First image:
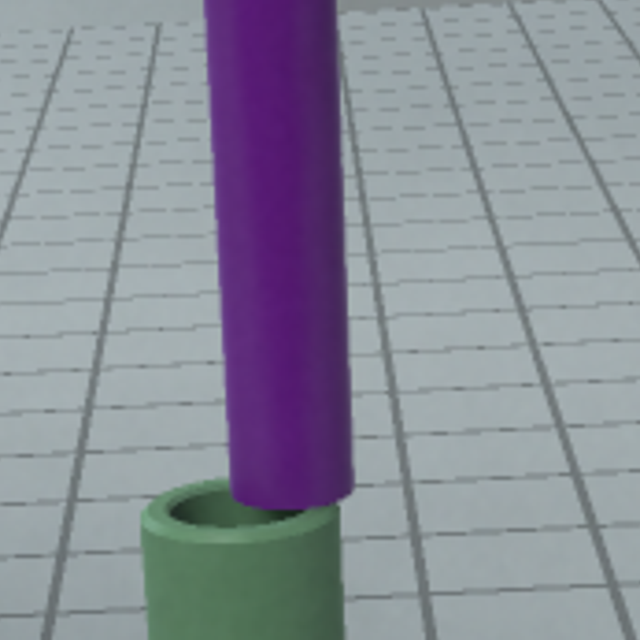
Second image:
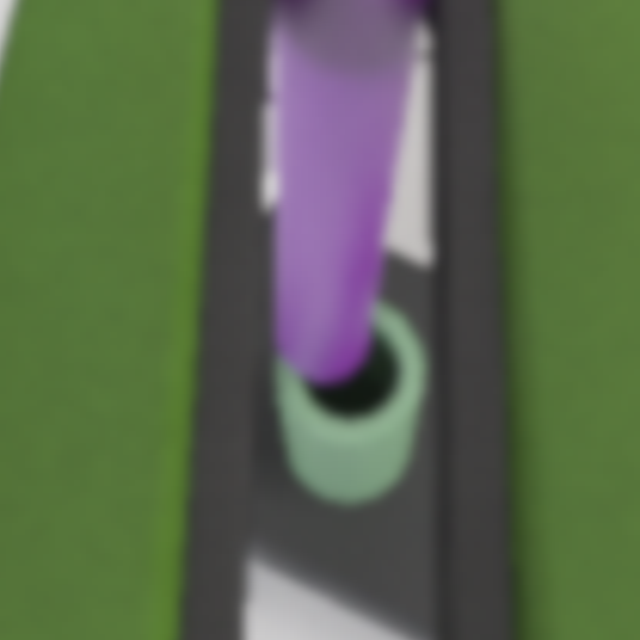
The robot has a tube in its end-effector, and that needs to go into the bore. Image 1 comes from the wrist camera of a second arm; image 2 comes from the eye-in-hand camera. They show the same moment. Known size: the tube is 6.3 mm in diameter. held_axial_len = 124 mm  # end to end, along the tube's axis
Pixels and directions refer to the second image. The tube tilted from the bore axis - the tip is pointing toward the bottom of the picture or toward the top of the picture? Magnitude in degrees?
down, 1°

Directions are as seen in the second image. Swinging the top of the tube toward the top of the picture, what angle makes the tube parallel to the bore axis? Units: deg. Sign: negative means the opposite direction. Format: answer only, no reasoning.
-1

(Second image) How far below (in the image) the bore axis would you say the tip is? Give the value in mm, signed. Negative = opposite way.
-2.3

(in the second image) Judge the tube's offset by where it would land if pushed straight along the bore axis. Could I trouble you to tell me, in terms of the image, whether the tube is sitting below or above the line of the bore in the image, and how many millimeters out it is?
Above, 2.3 mm

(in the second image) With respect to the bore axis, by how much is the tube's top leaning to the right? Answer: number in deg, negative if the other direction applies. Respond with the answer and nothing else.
1

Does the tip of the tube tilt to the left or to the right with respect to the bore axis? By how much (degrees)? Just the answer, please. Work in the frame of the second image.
left, 1°

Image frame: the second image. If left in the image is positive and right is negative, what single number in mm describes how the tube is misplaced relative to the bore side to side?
+1.9 mm

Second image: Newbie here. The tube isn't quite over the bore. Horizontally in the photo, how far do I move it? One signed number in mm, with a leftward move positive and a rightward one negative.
-1.9 mm
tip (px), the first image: (292, 489)
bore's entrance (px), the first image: (239, 504)
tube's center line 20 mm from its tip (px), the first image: (273, 84)
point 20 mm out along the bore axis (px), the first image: (215, 95)
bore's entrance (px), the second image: (350, 368)
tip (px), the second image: (323, 335)
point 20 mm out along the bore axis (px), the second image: (351, 318)
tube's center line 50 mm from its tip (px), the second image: (336, 164)
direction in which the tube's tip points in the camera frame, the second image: [-0.06, 0.28, 0.96]
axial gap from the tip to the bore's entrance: 0.2 mm
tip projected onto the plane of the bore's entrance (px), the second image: (323, 335)
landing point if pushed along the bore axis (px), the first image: (292, 494)
